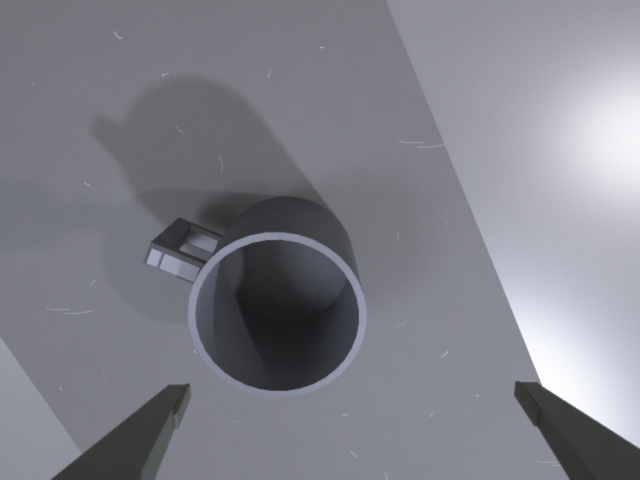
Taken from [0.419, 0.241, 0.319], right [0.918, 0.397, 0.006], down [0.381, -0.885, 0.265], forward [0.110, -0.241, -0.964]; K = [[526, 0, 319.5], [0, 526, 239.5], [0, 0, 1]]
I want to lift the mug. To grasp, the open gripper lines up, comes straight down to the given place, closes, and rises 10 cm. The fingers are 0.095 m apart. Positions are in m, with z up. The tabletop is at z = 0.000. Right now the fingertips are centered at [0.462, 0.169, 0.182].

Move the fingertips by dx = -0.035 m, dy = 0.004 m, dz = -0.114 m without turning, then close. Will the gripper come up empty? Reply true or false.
true

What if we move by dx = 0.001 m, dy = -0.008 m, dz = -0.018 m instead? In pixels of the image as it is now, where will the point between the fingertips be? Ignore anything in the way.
[342, 381]
